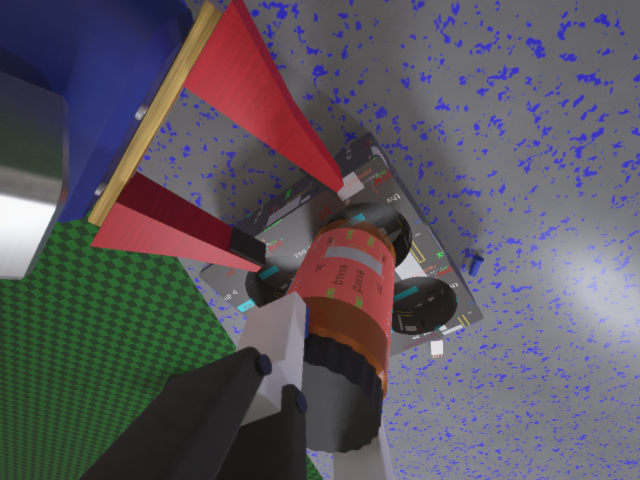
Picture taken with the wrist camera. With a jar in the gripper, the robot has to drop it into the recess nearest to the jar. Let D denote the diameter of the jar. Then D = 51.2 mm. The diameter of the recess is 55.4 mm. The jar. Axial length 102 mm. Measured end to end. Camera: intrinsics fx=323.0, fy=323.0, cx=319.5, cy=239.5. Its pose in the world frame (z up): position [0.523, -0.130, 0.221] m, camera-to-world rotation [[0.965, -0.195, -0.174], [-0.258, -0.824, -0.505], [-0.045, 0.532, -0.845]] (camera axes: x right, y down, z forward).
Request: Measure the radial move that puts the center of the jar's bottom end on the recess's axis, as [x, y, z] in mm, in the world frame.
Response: [9.6, 3.1, 0.0]
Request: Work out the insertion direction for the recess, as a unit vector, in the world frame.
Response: [0.00, 0.00, -1.00]
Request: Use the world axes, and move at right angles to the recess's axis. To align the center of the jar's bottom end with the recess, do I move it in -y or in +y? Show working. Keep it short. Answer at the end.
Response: Move right ≈ 9.2 mm, along [0.99, -0.11, 0.00]
Move away from the camera ≈ -4.1 mm, along [-0.11, -0.99, 0.00]
y: 9.2 × -0.11 + -4.1 × -0.99 = 3.0 mm
So: +y
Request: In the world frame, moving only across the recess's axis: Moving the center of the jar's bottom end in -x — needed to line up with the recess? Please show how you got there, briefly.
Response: Move right ≈ 9.2 mm, along [0.99, -0.11, 0.00]
Move away from the camera ≈ -4.1 mm, along [-0.11, -0.99, 0.00]
x: 9.2 × 0.99 + -4.1 × -0.11 = 9.6 mm
So: no
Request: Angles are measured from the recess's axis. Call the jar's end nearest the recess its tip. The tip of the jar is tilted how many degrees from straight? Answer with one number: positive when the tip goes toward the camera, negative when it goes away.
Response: -4°
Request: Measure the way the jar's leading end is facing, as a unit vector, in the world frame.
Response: [0.17, -0.09, -0.98]
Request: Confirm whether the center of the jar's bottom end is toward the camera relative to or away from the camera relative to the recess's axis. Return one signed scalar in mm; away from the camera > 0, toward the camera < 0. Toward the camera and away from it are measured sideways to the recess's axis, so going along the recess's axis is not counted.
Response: 4.1
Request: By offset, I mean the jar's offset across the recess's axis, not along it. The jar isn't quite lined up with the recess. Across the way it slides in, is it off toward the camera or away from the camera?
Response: away
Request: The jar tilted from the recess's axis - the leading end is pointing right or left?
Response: right
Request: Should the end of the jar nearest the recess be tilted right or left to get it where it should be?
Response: left
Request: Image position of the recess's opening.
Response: [366, 242]
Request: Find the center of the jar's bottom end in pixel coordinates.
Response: [352, 255]
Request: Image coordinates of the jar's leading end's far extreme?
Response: [355, 286]
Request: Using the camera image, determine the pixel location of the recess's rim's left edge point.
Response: [322, 247]
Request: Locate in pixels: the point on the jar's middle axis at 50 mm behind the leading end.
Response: [337, 309]
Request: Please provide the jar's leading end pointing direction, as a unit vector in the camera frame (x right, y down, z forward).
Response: [0.23, -0.48, 0.85]
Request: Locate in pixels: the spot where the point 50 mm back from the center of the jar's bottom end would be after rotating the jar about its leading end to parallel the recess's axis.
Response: [356, 315]
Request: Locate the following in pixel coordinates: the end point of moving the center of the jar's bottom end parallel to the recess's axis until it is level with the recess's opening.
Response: [352, 249]
